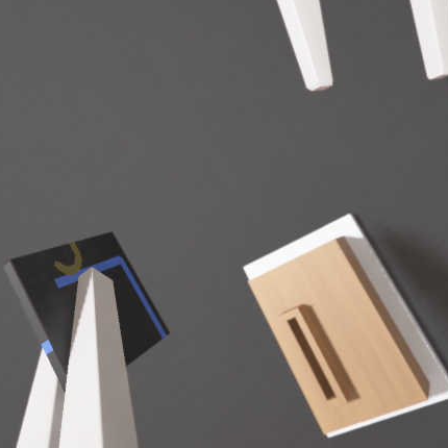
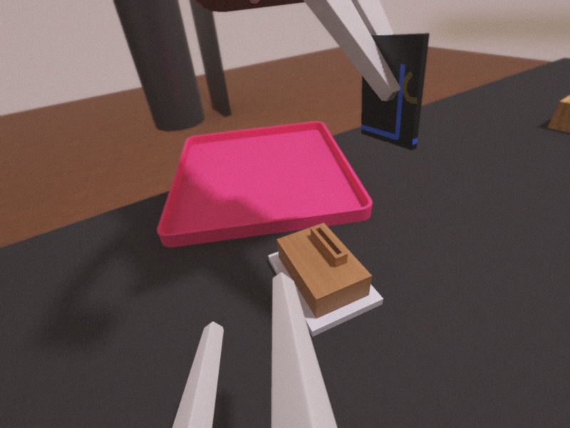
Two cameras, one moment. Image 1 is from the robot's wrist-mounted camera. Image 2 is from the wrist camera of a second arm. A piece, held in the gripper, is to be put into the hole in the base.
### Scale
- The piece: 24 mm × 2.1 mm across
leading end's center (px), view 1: (137, 282)
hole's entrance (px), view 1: (310, 357)
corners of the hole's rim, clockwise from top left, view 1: (286, 320), (295, 317), (336, 397), (327, 400)
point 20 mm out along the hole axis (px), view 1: (294, 377)
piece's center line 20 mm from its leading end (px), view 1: (83, 309)
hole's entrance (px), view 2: (328, 240)
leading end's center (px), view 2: (386, 140)
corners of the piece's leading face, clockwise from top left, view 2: (361, 134), (365, 132), (416, 149), (411, 150)
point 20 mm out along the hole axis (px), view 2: (328, 212)
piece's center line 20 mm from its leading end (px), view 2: (390, 78)
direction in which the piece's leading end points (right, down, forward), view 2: [0.12, 0.84, 0.53]
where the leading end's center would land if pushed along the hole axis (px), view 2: (367, 282)
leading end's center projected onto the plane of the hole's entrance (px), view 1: (252, 251)
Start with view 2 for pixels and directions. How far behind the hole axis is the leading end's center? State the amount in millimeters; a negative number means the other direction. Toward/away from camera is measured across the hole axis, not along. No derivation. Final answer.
-28.8
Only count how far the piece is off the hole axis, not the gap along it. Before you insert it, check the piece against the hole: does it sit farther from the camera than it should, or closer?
Closer
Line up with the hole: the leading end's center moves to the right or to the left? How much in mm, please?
22.0 mm left
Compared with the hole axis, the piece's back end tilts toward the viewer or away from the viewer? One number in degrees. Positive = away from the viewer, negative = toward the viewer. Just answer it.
4
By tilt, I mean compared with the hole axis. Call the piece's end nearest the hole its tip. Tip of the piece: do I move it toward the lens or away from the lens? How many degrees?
Away from the lens, 4°
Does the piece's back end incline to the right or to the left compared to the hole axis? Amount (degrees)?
3° left
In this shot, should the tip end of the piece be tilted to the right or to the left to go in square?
It should be tilted to the left.
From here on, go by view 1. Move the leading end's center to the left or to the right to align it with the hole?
right
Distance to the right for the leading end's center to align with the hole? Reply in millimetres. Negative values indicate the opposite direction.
17.9
